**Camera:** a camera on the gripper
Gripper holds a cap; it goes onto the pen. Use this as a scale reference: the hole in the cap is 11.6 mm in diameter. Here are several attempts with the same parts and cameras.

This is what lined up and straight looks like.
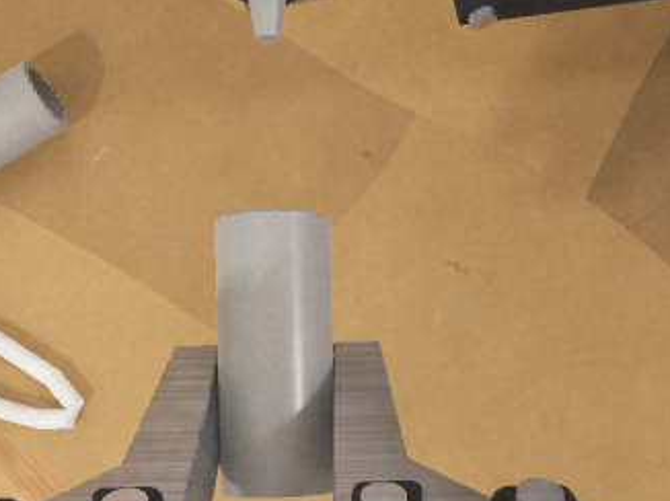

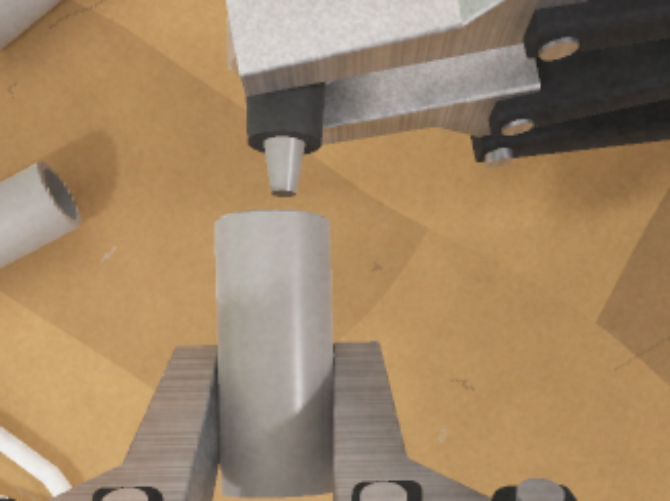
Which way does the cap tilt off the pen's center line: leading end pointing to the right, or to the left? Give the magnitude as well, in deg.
2.5 degrees left

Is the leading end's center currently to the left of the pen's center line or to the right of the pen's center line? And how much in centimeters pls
0.13 cm left
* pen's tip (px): (283,193)
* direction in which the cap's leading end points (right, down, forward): [-0.02, -1.00, 0.00]

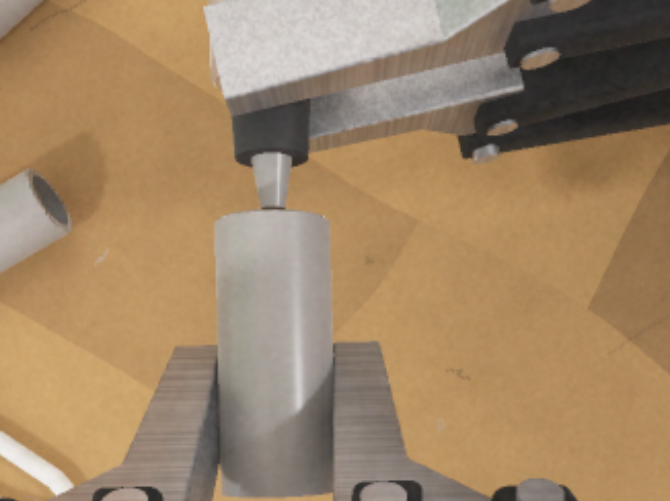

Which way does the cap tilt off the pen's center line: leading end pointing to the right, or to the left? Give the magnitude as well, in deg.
0.0 degrees

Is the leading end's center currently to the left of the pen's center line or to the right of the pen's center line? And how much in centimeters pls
0.01 cm left
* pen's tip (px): (273,209)
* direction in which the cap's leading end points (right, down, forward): [-0.02, -1.00, 0.00]

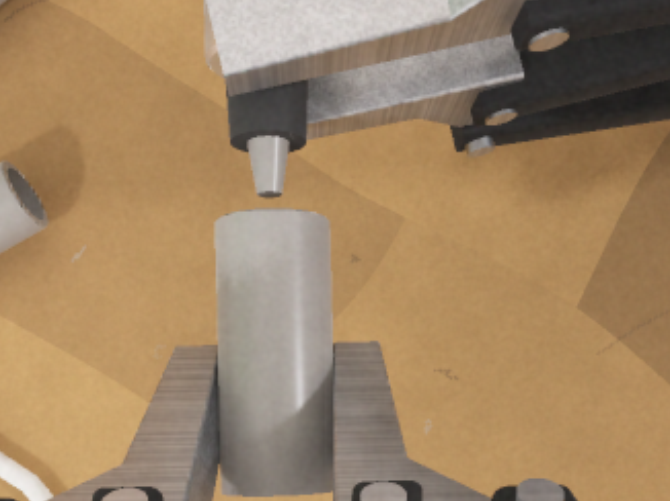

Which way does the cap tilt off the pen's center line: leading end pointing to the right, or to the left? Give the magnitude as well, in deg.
0.0 degrees

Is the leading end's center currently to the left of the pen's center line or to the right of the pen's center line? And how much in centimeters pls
0.03 cm right
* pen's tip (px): (269,194)
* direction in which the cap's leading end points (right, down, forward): [-0.02, -1.00, 0.02]

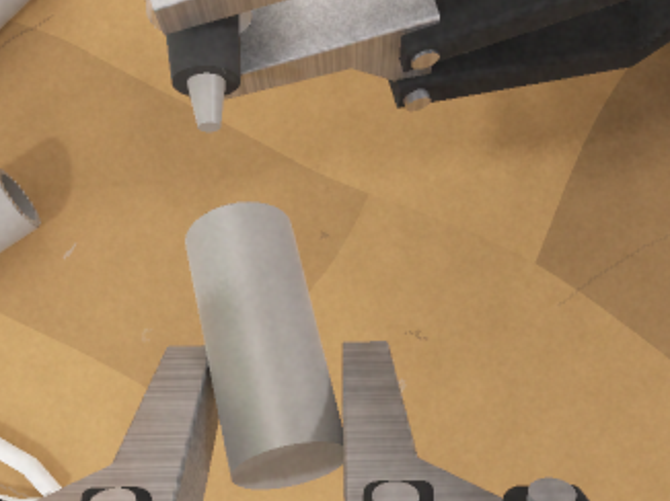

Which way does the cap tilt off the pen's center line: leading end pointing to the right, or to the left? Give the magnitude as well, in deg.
6.9 degrees left

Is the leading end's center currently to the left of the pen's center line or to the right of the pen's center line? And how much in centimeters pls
0.30 cm right
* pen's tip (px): (209,127)
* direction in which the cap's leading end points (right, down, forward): [-0.23, -0.90, 0.38]

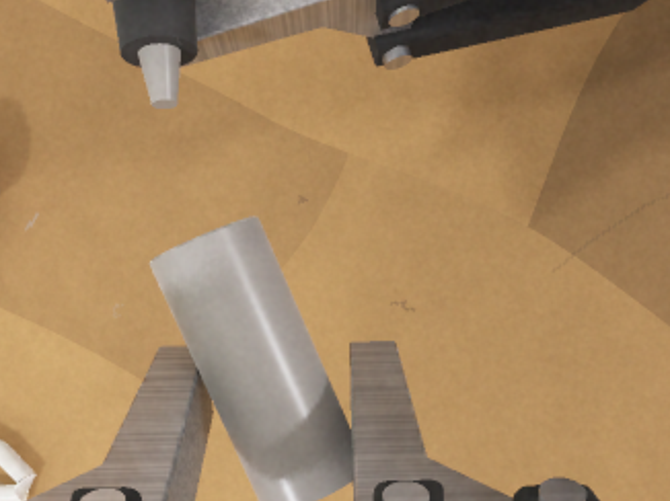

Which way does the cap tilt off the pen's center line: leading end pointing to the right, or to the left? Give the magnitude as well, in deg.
18.7 degrees left

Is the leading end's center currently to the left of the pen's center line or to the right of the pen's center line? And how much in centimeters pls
0.31 cm right
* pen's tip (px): (164,104)
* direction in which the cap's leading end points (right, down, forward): [-0.39, -0.90, -0.17]

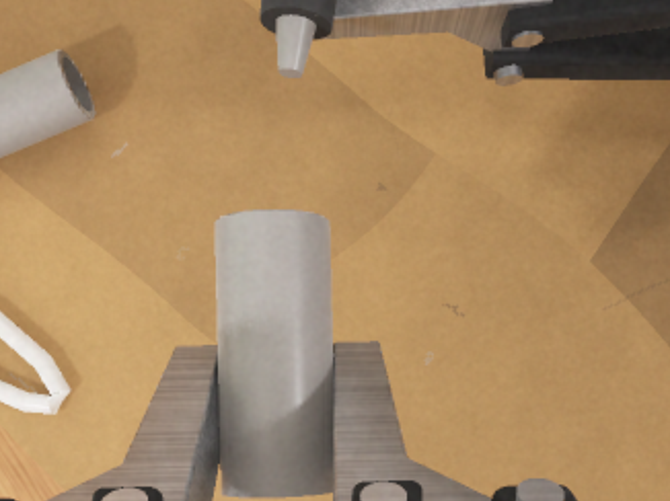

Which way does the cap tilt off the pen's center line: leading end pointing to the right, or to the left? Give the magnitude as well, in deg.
8.1 degrees left
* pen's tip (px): (290,73)
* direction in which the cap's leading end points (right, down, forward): [-0.02, -1.00, 0.00]
